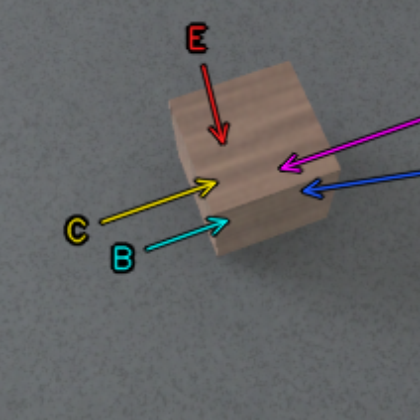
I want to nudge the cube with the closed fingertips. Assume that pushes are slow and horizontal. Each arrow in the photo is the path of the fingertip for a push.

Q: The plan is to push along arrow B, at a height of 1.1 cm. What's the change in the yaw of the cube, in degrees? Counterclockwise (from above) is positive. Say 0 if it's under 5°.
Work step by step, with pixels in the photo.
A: The push goes from (147, 249) to (226, 221).
In the photo, it goes mostly right.
The center of mass is at (252, 162). Projected to the push's height, it's at (251, 173).
The push's line passes below the center of mass.
Pushing right, below the center of mass, turns it counterclockwise.
Answer: 8
